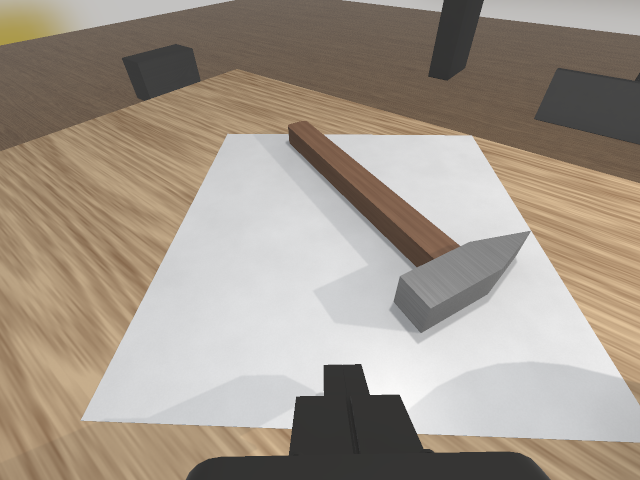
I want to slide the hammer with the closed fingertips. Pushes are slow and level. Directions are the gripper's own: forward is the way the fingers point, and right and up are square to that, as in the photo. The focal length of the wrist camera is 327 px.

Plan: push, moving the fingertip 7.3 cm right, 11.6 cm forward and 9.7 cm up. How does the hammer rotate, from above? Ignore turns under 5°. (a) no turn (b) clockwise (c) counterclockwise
b

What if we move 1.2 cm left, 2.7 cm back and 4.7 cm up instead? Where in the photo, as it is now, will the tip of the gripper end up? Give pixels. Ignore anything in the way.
(316, 297)

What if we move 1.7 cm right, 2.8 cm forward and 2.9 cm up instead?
(367, 301)
